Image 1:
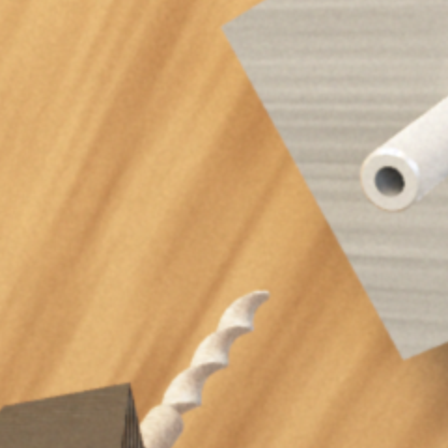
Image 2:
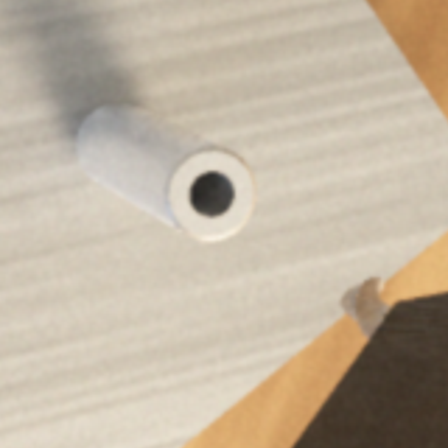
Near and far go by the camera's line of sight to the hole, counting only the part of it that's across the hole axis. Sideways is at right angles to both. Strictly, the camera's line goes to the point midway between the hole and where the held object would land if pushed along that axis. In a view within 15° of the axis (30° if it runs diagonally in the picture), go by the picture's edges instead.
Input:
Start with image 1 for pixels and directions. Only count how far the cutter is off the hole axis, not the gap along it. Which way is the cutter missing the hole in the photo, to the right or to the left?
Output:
It's missing it to the right.

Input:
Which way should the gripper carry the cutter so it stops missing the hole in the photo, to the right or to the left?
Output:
It should carry it to the left.

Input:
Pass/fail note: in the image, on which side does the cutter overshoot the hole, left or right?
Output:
Right

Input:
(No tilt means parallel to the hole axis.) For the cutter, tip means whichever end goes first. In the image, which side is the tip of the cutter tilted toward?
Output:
Left

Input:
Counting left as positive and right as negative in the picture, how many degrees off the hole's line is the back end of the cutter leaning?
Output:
-10°
